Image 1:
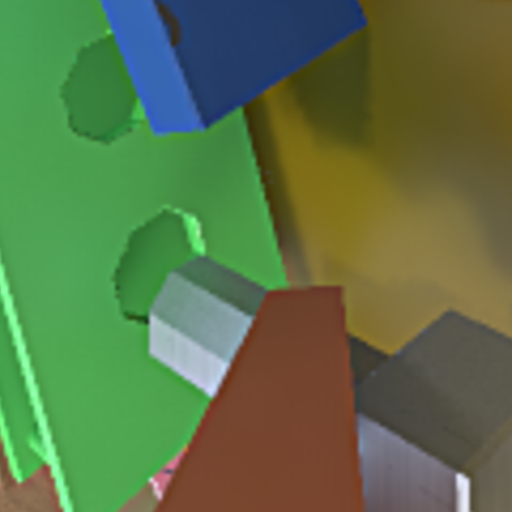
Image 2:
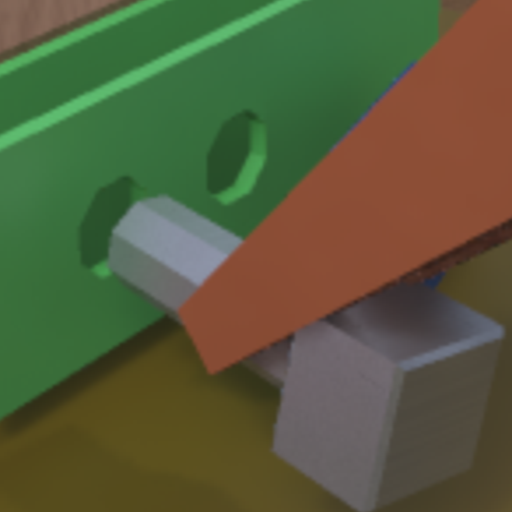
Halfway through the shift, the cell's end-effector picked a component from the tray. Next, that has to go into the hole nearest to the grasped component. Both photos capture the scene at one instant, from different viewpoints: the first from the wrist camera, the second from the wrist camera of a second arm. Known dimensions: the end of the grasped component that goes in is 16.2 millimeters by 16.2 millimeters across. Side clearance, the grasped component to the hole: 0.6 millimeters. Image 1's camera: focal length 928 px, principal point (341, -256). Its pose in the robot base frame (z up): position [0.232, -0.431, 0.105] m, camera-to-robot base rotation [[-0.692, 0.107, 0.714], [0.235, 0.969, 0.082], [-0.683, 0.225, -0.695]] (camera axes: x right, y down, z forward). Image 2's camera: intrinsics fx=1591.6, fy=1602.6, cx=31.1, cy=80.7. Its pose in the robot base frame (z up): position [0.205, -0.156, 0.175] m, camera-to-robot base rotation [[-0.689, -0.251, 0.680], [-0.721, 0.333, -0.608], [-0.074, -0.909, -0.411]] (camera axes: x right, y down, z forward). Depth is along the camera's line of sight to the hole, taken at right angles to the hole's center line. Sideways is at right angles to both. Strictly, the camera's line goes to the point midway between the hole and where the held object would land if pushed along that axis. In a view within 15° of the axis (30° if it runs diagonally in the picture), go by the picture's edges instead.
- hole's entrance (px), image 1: (161, 266)
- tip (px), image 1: (188, 309)
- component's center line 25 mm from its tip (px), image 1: (292, 373)
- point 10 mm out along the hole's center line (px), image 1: (193, 283)
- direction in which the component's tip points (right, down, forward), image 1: [-0.75, 0.01, 0.66]
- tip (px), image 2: (144, 240)
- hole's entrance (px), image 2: (114, 227)
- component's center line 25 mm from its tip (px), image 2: (245, 302)
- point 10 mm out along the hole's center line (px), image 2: (155, 244)
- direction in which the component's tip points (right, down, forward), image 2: [-0.61, -0.33, 0.72]
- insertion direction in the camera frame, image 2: [-0.69, -0.25, 0.68]
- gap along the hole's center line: 10 mm
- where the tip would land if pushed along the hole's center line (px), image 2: (101, 222)
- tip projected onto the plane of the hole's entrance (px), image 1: (154, 290)
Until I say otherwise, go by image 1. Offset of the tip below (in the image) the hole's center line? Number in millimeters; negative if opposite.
4
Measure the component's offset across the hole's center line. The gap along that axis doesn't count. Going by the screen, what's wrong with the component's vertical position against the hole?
It's low
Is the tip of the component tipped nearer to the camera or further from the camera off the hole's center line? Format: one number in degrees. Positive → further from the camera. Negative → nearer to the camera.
-7
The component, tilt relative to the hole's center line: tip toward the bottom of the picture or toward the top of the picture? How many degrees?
1° up
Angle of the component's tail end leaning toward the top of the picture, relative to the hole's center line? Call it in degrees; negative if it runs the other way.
-1
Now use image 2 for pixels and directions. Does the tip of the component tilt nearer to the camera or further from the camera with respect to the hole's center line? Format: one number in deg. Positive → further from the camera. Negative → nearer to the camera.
3
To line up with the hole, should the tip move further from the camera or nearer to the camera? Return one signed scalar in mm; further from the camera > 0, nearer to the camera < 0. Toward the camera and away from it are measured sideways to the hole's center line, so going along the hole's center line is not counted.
4
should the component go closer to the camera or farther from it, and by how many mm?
farther from the camera, 4 mm
